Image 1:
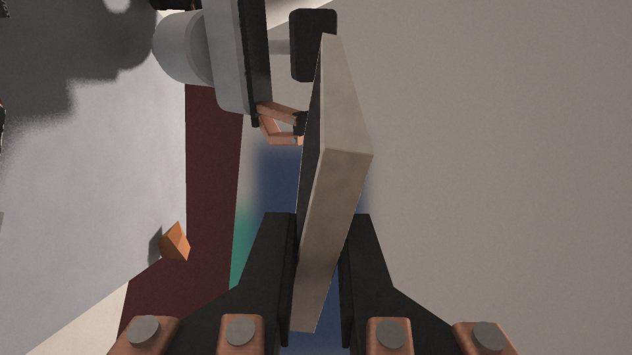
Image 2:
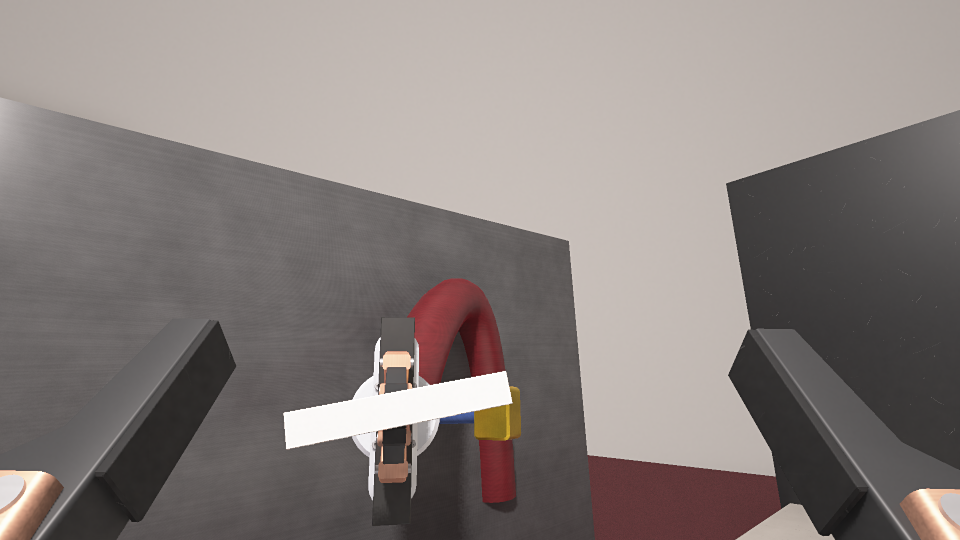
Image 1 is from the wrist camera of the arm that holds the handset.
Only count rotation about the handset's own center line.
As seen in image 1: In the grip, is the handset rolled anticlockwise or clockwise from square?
Clockwise
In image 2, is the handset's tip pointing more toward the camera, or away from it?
Toward
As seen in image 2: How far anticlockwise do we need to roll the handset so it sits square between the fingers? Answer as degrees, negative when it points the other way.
-10
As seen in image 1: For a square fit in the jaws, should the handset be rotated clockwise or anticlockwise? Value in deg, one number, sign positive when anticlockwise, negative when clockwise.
10
